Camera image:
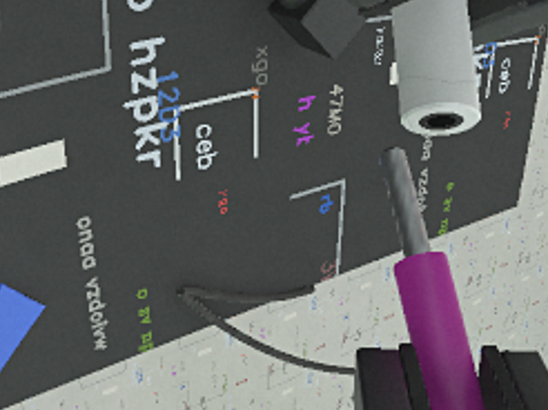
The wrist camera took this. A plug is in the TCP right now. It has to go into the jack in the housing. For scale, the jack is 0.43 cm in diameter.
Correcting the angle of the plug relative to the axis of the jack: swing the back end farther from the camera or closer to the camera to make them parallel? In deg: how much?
5 degrees farther

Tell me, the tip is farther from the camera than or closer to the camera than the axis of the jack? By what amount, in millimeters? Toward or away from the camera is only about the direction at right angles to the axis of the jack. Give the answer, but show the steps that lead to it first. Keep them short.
Tip at [390, 151], jack at [441, 121]
Gap along the axis ≈ 1.4 mm
Pushed straight in, it lands at [390, 142]
Its miss has a component of 17.7 px farther from the camera
Scale that way ≈ 2.55 px/mm
Offset = 17.7 / 2.55 = 6.9 mm
So: 6.9 mm farther

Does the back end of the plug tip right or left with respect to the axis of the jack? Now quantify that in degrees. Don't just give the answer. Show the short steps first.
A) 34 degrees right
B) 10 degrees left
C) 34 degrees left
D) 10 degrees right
Tip at [390, 151]
30 mm back along its center line: [439, 342]
If it were straight, that would be at [402, 350]
The difference has a component of 37.3 px right
At about 7.09 px/mm, that's 37.3 / 7.09 = 5.3 mm
Its back end leans asin(5.3 / 30) = 10° that way, so its tip points left
So: D
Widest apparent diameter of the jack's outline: 30 px
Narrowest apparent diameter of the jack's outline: 11 px
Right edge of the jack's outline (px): [456, 120]
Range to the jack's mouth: 11.4 cm
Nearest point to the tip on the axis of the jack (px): [442, 130]
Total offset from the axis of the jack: 10.4 mm
